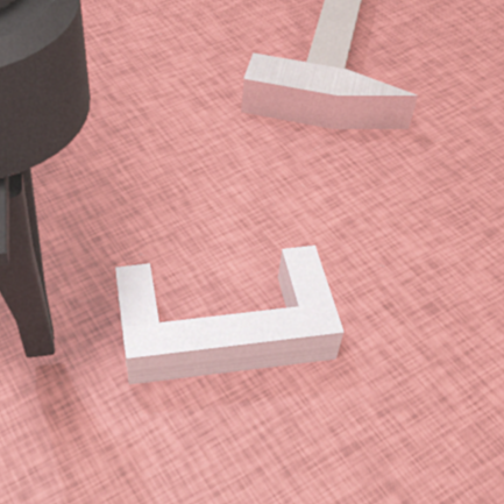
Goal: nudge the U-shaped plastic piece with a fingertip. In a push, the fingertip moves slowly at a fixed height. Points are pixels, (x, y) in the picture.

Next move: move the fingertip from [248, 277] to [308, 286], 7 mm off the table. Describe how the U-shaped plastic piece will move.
It slides, and turns clockwise by about 10° (seen from above).
